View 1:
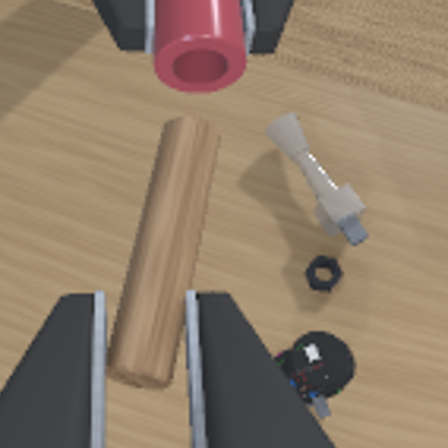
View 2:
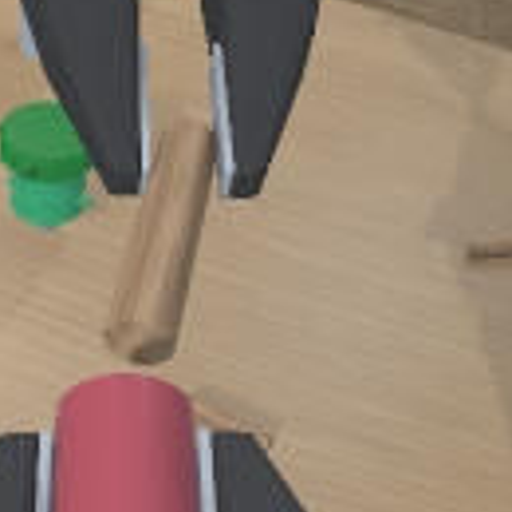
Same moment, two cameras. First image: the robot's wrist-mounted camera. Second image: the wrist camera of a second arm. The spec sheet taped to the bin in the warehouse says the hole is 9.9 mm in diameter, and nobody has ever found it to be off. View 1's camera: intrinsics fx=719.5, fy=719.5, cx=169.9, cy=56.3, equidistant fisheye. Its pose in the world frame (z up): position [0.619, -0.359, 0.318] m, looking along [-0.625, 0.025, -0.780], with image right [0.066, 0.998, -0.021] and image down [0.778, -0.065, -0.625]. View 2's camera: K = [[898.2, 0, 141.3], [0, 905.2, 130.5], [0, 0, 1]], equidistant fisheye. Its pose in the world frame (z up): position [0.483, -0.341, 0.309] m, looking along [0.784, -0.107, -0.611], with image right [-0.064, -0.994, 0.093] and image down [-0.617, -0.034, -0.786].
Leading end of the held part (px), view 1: [191, 132]
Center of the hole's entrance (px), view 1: [200, 67]
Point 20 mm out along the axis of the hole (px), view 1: [206, 167]
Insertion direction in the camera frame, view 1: [-0.02, -0.78, 0.63]
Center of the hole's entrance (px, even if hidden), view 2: [124, 411]
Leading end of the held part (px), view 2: [138, 344]
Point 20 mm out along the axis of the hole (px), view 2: [123, 286]
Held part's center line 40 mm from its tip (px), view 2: [188, 149]
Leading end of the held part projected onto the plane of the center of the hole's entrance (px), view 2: [140, 421]
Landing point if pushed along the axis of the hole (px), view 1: [188, 74]

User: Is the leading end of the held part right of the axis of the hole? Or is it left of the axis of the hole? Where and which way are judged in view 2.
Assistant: Right

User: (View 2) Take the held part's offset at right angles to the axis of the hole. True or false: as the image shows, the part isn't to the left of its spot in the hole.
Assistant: True

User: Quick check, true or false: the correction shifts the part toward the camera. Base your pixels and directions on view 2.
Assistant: True

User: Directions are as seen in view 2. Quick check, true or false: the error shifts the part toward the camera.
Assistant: False

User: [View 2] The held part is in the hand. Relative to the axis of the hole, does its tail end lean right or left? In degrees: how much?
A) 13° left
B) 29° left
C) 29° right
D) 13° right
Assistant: D

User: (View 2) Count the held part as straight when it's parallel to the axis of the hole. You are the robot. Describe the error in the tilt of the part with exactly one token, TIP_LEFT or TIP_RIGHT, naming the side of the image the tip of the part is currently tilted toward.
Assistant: TIP_LEFT

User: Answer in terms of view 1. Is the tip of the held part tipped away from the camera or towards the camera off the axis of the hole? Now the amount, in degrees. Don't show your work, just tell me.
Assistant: Away, 2°
